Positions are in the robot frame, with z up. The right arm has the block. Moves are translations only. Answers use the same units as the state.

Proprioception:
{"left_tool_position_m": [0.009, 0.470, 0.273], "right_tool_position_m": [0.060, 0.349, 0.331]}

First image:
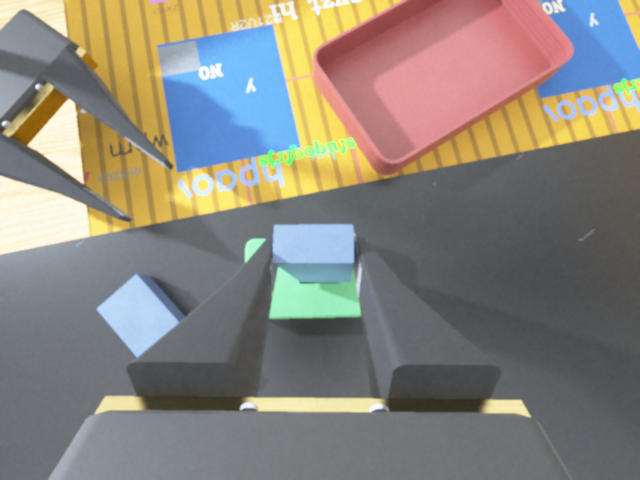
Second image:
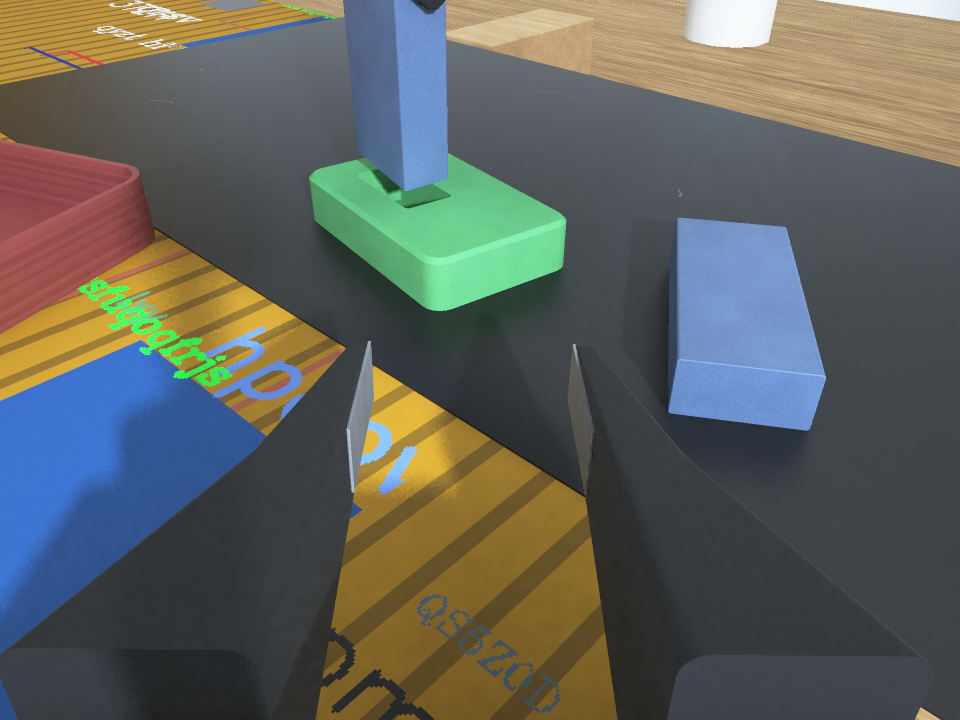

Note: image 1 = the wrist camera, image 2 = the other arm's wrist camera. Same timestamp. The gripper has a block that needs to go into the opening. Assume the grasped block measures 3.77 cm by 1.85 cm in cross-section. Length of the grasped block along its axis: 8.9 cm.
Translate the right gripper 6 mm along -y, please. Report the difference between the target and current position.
[0.000, -0.006, 0.000]
